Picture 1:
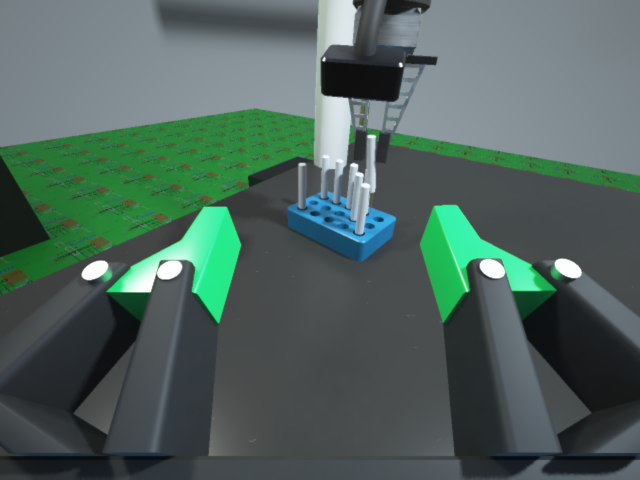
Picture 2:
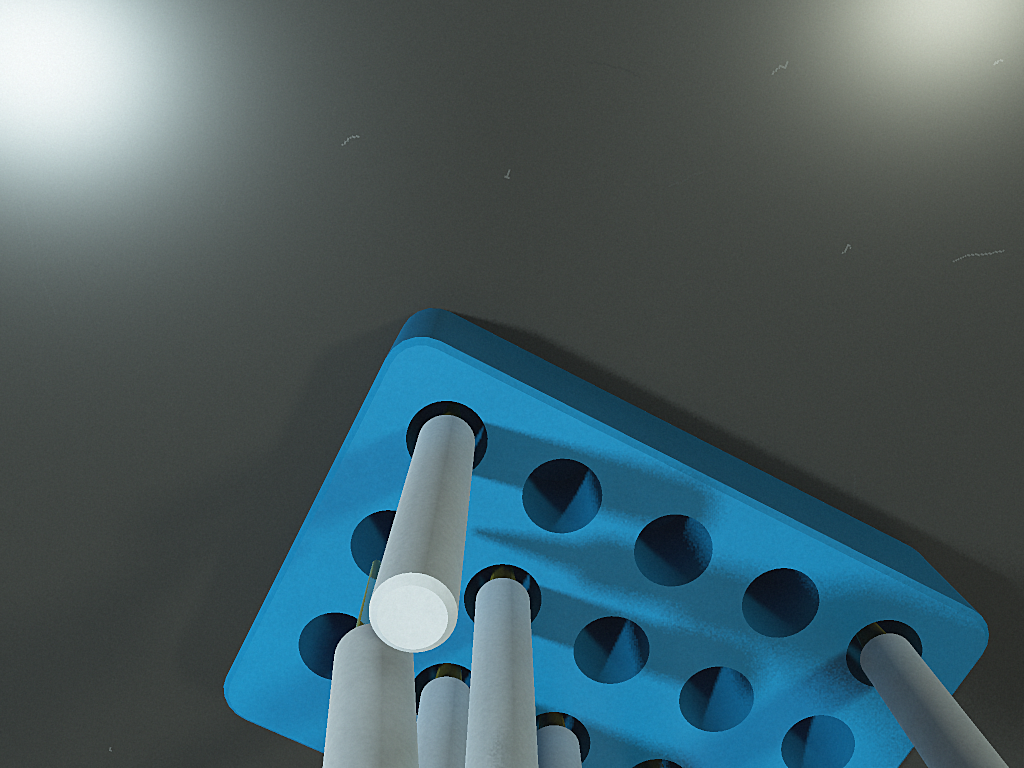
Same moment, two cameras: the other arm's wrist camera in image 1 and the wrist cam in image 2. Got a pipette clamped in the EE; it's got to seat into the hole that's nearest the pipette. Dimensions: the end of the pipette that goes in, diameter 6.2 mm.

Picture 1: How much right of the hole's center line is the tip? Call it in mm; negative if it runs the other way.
-1.0

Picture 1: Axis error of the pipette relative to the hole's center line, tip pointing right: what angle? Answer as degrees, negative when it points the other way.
7

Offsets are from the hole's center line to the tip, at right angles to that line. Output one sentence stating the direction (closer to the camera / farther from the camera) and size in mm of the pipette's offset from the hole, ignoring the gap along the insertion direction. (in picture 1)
The pipette is 7.8 mm closer to the camera.

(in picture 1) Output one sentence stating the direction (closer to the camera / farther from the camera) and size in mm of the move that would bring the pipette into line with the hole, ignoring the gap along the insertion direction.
Move it 7.8 mm farther from the camera.
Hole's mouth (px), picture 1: [369, 225]
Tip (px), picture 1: [370, 212]
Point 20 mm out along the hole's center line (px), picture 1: [371, 211]
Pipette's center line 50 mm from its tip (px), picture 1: [370, 170]
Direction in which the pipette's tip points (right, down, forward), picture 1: [0.07, 0.84, 0.54]
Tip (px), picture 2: [376, 563]
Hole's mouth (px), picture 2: [390, 546]
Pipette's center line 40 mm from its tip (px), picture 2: [372, 727]
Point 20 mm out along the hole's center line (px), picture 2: [374, 602]
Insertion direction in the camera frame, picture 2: [-0.01, -0.26, 0.96]
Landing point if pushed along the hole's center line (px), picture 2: [394, 505]
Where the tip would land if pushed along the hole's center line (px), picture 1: [367, 228]
